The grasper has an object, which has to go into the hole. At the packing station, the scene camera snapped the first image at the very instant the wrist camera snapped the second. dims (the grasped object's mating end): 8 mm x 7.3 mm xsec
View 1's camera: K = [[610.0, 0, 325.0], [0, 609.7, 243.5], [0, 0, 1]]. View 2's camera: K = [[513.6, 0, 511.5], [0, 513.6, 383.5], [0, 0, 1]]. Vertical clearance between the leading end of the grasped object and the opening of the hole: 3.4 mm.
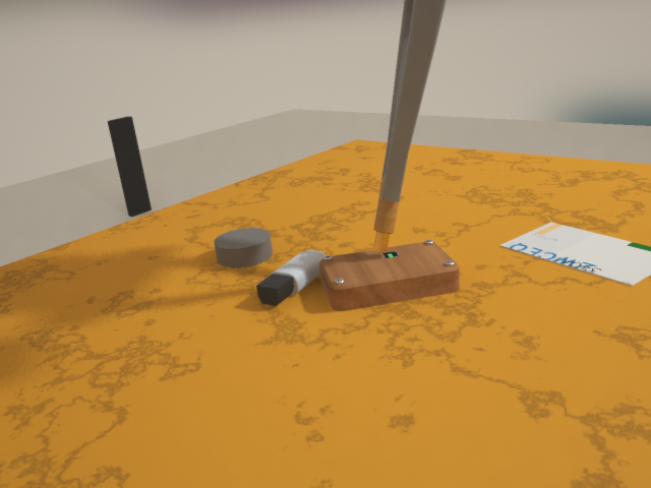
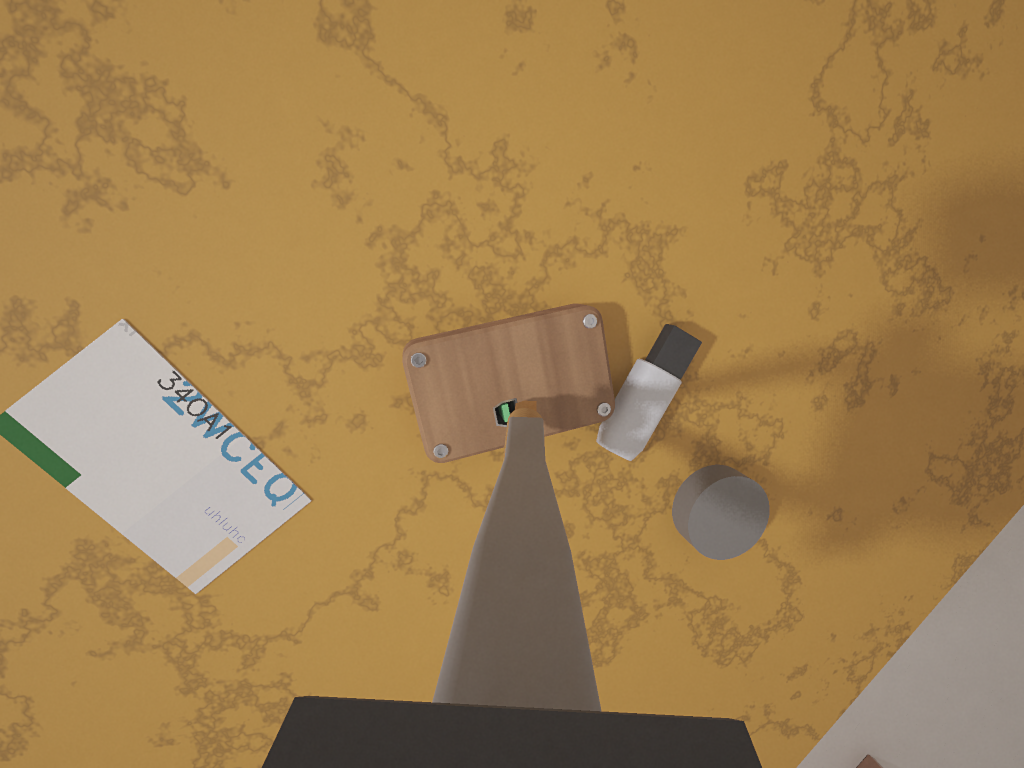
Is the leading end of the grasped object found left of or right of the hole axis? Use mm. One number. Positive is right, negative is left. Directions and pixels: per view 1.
-6.0
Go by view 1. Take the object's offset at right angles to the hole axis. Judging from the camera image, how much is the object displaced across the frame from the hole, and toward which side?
6.0 mm toward the left
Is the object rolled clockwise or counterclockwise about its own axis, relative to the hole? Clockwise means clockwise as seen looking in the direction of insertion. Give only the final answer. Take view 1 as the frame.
Clockwise
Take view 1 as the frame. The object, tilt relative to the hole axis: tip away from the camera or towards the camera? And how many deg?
9° towards
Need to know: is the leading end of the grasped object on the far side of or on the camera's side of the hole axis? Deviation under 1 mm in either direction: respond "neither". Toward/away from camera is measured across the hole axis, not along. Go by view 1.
Camera's side
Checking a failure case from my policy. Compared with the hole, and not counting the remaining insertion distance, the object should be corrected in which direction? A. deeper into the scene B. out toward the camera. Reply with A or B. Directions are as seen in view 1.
A
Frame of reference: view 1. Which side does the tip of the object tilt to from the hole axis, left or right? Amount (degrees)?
13° left
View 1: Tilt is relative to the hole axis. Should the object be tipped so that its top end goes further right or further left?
left
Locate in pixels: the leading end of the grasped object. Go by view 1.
(380, 251)
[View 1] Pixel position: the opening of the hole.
(390, 254)
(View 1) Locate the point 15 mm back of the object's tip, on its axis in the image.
(384, 226)
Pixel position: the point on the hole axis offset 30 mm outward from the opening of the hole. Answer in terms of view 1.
(387, 205)
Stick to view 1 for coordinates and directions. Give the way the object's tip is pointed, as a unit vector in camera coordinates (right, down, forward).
[-0.15, 0.96, 0.23]
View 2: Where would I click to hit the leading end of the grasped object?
(525, 410)
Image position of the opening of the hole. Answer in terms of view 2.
(506, 413)
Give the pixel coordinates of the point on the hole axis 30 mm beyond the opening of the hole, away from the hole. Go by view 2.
(525, 439)
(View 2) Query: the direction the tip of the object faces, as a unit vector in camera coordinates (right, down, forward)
[0.04, -0.36, 0.93]
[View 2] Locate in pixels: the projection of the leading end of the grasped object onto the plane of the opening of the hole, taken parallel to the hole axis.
(523, 408)
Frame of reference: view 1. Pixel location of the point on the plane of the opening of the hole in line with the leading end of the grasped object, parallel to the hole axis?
(380, 256)
